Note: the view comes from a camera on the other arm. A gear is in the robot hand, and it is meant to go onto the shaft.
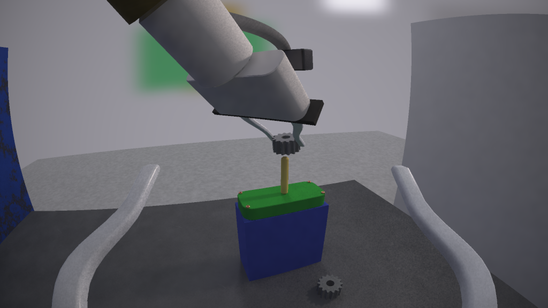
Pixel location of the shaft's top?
(285, 156)
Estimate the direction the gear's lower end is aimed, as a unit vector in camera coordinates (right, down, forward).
[0.08, 0.91, 0.40]
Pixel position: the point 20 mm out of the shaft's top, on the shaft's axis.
(285, 140)
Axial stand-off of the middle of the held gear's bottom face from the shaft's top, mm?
8 mm
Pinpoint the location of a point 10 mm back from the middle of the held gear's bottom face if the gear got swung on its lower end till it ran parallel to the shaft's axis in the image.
(286, 141)
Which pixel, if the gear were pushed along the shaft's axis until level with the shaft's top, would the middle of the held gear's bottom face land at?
(286, 156)
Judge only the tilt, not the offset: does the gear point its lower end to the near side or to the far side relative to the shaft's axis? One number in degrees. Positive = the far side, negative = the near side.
7
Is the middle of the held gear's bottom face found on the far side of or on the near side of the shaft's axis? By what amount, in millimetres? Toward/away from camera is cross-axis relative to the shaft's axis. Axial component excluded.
Unclear from this view: probably between 2 mm to the near side and 14 mm to the far side. I'd look again from closer, or from another side.
